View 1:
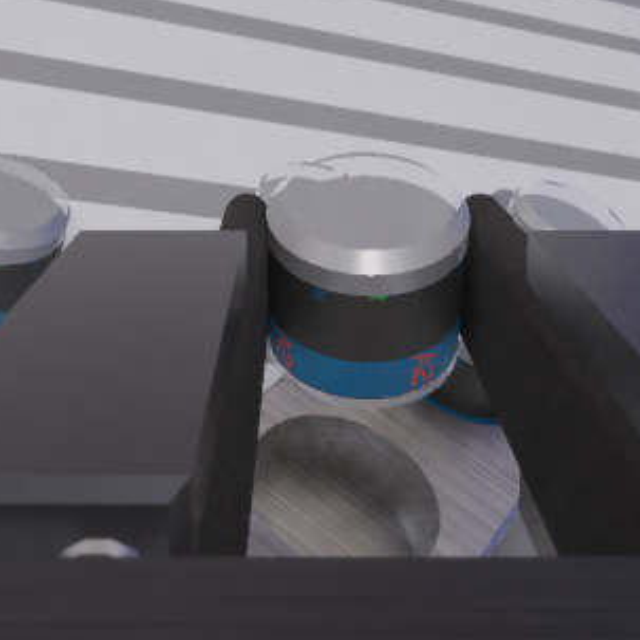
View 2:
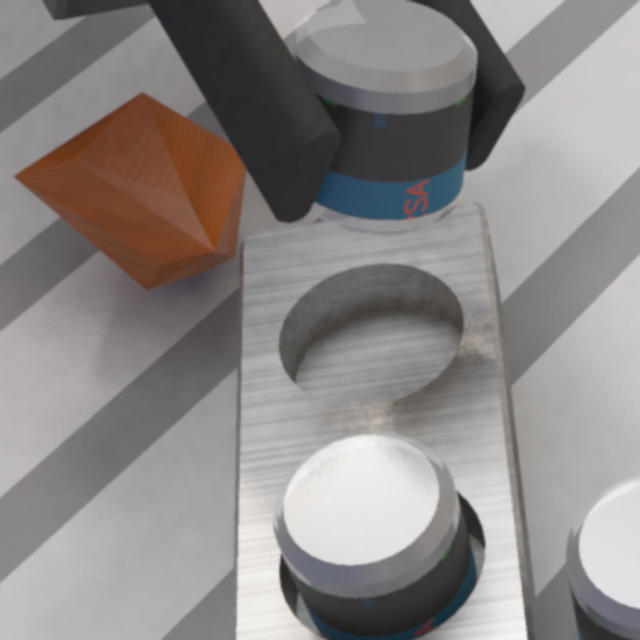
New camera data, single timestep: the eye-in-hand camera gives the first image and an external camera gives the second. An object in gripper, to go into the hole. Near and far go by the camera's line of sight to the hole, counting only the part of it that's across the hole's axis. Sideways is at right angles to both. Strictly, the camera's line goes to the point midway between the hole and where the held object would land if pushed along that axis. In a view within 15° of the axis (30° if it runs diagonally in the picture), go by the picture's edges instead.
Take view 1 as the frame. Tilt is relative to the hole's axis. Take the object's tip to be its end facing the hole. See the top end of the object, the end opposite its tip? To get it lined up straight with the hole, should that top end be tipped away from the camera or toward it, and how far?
Away from the camera, 7.3 degrees.

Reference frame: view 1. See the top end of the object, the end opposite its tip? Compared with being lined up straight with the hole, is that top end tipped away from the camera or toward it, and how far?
Toward the camera, 7.3 degrees.

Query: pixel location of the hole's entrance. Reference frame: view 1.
(345, 490)

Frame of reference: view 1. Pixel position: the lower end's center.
(362, 353)

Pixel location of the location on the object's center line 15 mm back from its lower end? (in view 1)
(365, 265)

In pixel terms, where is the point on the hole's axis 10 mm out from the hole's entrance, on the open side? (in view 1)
(369, 444)

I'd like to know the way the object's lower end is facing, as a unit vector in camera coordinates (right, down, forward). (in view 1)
[0.00, 0.83, 0.56]

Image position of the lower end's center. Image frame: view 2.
(374, 194)

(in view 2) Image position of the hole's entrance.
(371, 332)

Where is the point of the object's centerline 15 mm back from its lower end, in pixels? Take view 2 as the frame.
(381, 101)

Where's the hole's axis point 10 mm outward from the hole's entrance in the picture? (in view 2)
(358, 289)

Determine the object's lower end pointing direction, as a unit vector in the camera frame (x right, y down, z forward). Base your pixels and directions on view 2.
[-0.15, 0.73, 0.67]

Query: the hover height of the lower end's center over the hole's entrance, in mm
26 mm

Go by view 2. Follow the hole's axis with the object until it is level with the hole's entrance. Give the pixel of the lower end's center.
(406, 311)

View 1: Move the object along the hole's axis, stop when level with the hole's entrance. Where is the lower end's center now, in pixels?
(302, 479)

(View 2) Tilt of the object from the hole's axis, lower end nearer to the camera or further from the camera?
nearer

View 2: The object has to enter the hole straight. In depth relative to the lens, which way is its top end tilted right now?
Away from the lens
